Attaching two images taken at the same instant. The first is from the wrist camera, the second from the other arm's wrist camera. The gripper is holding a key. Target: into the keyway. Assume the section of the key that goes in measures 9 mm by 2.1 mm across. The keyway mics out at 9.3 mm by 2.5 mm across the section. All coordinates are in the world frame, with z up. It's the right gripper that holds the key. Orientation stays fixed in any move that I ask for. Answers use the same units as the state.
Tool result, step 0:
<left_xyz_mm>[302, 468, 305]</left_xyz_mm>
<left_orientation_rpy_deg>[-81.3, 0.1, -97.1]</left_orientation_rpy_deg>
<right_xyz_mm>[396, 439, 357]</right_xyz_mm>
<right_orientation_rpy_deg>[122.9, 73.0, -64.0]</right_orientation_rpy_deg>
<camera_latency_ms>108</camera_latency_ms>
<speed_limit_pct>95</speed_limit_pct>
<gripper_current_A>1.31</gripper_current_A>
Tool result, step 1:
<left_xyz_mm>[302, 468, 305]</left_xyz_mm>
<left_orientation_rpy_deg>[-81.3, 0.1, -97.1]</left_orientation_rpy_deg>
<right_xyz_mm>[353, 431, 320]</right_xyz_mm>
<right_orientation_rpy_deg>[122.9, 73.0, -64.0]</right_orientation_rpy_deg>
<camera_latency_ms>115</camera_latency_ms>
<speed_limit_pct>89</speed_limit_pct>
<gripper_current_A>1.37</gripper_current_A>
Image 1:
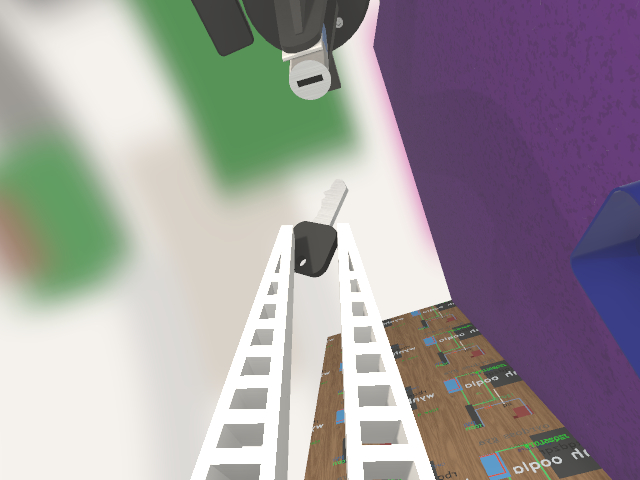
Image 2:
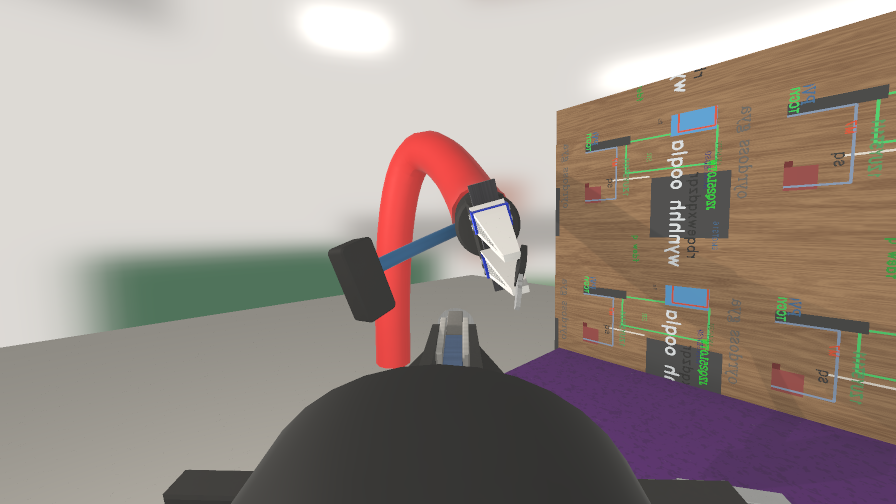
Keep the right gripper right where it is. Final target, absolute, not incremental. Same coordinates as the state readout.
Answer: [353, 431, 320]
